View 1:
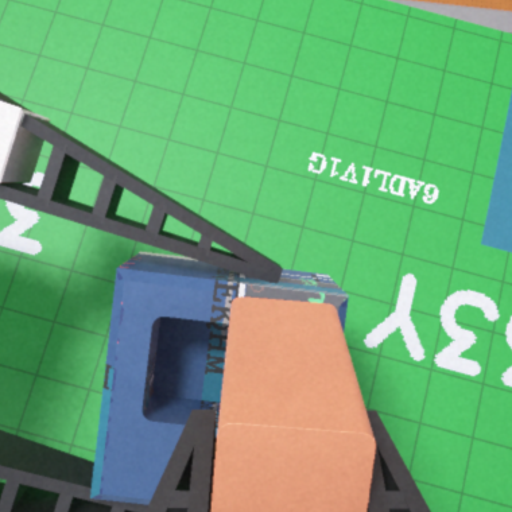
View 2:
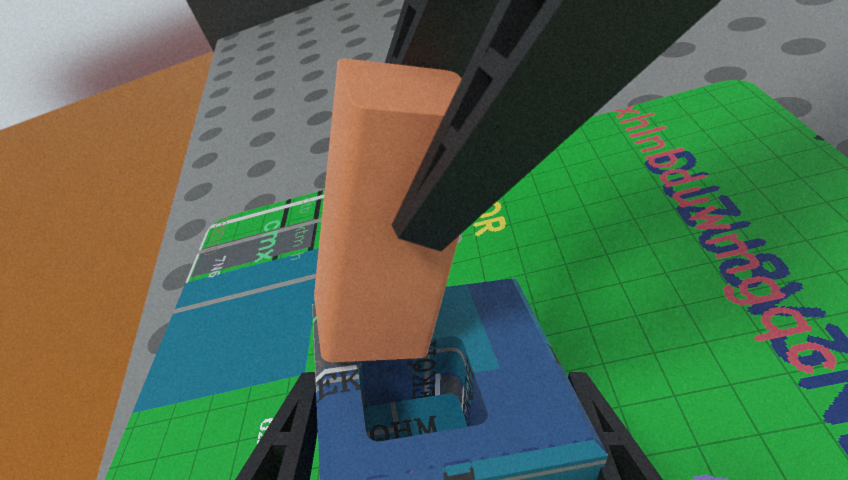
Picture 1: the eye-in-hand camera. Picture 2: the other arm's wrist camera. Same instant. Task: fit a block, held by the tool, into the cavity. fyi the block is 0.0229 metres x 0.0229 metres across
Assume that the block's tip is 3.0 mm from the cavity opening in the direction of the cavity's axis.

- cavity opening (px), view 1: (200, 373)
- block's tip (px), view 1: (280, 349)
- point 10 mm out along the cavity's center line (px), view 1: (197, 386)
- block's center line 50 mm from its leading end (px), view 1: (289, 481)
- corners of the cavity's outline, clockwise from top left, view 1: (153, 314), (260, 327), (246, 432), (140, 420)
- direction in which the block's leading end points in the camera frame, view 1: [0.00, -0.24, 0.97]
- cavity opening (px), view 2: (418, 383)
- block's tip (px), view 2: (369, 322)
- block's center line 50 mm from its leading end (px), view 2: (406, 111)
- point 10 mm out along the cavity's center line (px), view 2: (418, 349)
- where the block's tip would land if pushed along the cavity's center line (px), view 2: (369, 331)
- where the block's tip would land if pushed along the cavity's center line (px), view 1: (279, 346)
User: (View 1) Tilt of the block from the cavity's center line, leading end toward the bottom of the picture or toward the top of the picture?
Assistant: up
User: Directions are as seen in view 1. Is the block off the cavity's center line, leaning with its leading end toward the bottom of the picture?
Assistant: no
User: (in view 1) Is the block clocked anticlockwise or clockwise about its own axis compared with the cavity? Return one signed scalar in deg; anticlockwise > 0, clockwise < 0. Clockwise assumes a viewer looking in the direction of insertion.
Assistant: 2
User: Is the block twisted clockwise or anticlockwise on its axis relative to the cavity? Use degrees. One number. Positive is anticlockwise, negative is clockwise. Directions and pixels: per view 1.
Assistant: 2
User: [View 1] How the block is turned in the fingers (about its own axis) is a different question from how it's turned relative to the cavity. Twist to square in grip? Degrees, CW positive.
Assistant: -5°
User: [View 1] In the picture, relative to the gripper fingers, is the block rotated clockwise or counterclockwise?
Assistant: It's rotated clockwise.
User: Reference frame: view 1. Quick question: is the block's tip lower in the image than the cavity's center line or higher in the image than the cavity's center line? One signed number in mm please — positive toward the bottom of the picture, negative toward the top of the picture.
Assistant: -6
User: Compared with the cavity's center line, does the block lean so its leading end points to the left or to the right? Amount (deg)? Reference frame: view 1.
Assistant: right, 2 degrees
